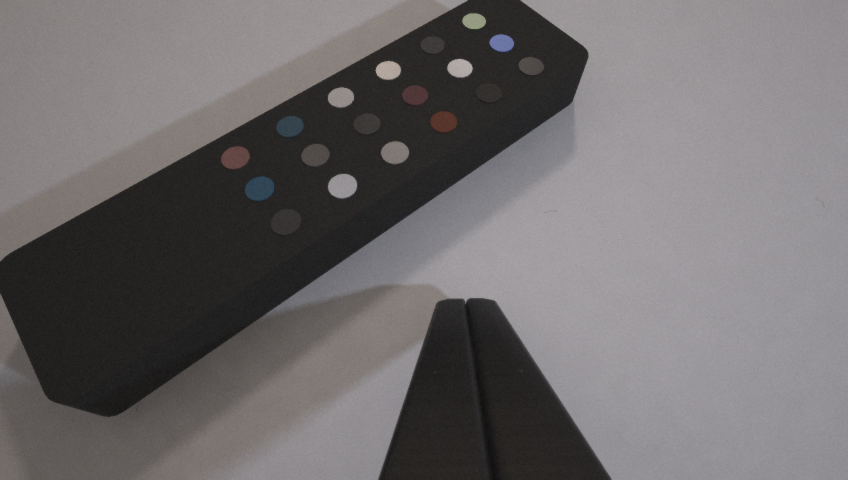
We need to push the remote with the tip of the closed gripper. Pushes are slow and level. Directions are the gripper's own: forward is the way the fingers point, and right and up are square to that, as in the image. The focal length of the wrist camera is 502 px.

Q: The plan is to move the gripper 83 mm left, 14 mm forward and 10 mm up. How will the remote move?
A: It slides, and turns clockwise by about 20° (seen from above).
